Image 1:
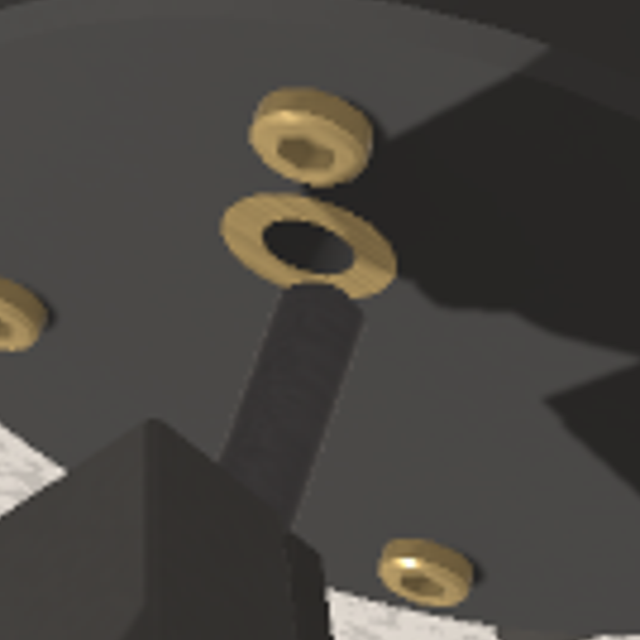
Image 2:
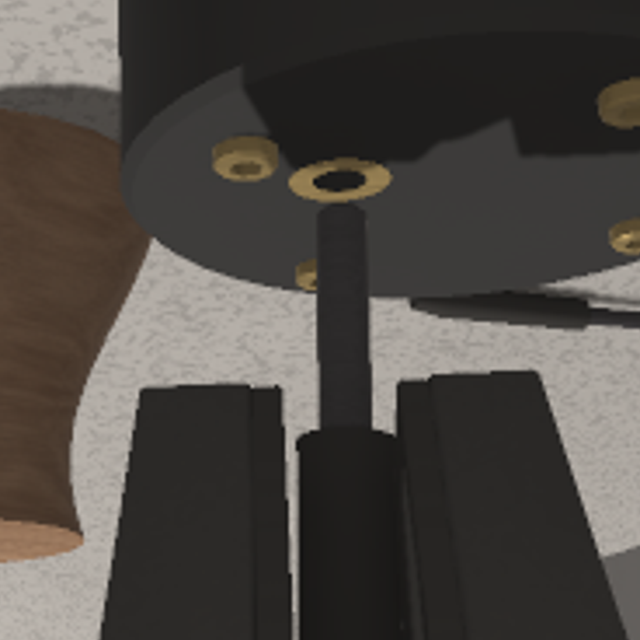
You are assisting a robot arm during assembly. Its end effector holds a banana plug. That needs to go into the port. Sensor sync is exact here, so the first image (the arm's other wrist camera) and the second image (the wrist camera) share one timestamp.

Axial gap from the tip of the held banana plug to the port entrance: 3.3 mm
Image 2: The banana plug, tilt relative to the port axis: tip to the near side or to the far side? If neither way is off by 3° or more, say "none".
none
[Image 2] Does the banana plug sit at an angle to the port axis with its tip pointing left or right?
Right
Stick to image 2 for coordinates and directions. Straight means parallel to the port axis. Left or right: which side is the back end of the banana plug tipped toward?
Left
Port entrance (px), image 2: [339, 180]
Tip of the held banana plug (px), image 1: [325, 299]
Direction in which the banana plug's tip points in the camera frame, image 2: [0.00, -0.94, 0.33]
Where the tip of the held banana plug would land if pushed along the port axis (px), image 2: [339, 168]
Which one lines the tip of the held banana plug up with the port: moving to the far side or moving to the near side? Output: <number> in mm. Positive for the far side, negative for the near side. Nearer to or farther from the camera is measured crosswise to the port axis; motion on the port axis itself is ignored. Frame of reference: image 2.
2.3
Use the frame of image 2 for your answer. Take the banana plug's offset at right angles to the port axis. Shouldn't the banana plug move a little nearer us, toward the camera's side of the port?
No
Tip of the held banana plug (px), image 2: [341, 208]
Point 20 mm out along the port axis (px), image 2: [355, 427]
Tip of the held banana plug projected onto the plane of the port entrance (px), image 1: [345, 236]
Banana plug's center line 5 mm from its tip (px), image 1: [290, 395]
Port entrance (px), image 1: [308, 246]
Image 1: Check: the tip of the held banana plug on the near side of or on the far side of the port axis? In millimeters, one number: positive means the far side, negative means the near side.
-1.8
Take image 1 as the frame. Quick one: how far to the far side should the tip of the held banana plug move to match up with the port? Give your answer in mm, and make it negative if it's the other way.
1.8
